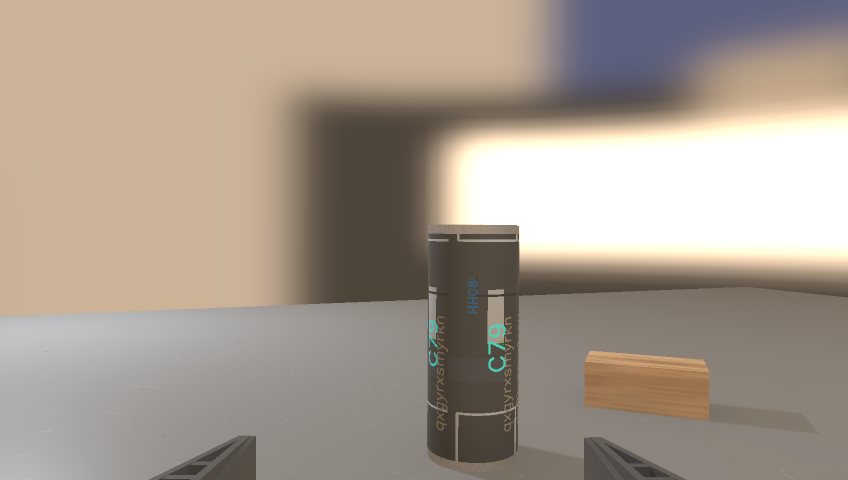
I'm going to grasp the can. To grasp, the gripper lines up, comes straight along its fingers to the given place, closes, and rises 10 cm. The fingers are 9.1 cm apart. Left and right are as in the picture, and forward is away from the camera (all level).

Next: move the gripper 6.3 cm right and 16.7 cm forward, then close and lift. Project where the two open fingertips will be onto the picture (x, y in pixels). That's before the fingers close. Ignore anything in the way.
(453, 341) and (611, 342)

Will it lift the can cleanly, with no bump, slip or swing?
No.

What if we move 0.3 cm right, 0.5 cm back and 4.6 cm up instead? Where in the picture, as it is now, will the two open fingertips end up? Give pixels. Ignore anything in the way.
(261, 292) and (600, 294)

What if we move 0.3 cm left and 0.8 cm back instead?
(237, 469) and (581, 470)

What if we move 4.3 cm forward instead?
(292, 408) and (549, 409)
